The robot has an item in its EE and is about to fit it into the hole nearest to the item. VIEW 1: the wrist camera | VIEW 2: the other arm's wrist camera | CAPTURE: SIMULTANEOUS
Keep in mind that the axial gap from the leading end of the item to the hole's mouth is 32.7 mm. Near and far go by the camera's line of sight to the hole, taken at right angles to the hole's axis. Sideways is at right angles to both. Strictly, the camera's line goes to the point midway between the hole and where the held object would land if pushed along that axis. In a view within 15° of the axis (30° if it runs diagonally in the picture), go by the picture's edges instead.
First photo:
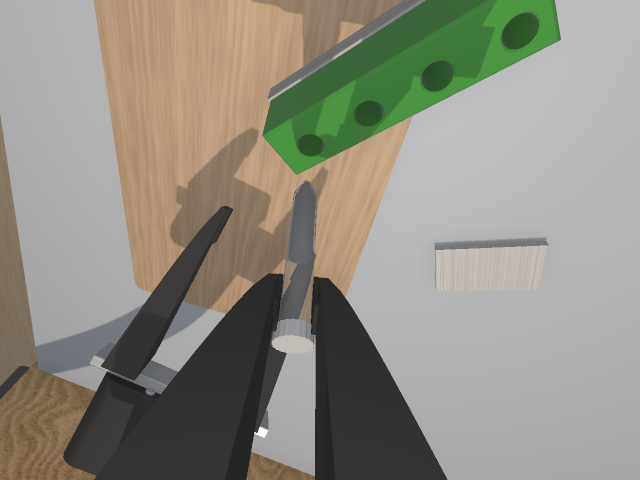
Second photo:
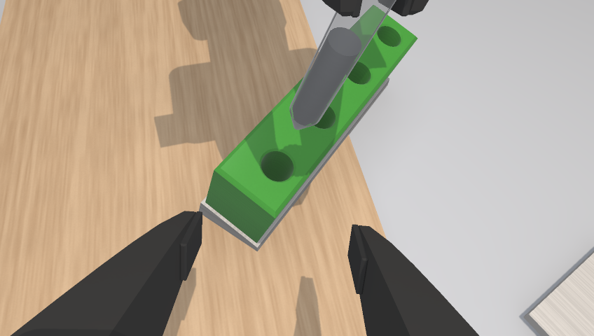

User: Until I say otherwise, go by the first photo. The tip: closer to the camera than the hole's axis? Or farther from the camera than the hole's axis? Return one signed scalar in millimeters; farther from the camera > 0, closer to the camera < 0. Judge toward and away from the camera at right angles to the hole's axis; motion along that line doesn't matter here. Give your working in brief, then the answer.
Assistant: The first photo: tip at [306, 182], hole at [310, 146]
The second photo: tip at [297, 126], hole at [278, 165]
Let g be the gap along the axis, d the offset away from the first photo's camera, and s the offset to the right in the first photo
s ≈ -0.3 mm
In the first photo it looks 17.7 mm out along the axis: 0.57 g + 0.82 d = 17.7
In the second photo it looks 16.3 mm out along the axis: 0.48 g - 0.65 d + 0.59 s = 16.3
Solving: g = 32.7 mm, d = -1.2 mm
Final answer: -1.2
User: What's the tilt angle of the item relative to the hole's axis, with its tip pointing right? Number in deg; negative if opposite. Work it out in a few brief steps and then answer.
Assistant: Tip at [306, 182]
50 mm back along its center line: [300, 260]
If it were straight, that would be at [300, 260]
The difference has a component of 0.0 px right
At about 2.41 px/mm, that's 0.0 / 2.41 = 0.0 mm
Its tail end leans asin(0.0 / 50) = 0° that way
Final answer: 0
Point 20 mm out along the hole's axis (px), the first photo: [308, 168]
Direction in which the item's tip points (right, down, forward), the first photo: [0.04, -0.74, 0.67]
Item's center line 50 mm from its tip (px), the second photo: [347, 36]
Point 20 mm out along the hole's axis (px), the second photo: [289, 144]
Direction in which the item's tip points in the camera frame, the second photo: [-0.28, 0.41, 0.87]
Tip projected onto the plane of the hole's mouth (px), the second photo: [276, 163]
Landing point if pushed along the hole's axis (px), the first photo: [310, 144]
